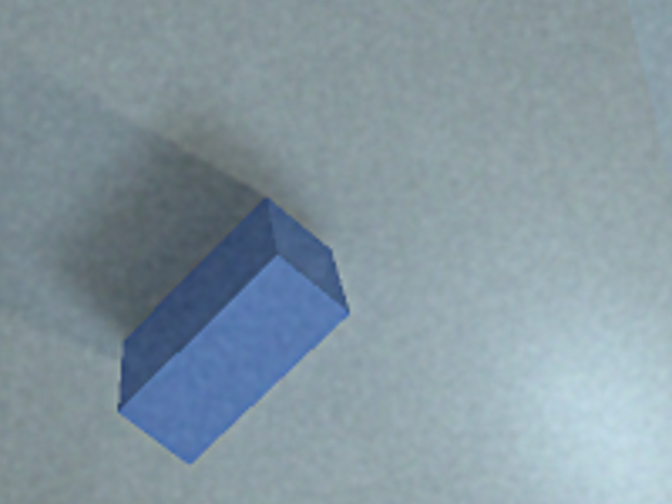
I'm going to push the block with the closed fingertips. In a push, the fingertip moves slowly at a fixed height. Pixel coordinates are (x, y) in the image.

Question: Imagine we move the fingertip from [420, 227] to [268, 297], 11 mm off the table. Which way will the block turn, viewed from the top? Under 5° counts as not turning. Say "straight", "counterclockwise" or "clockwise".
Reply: straight
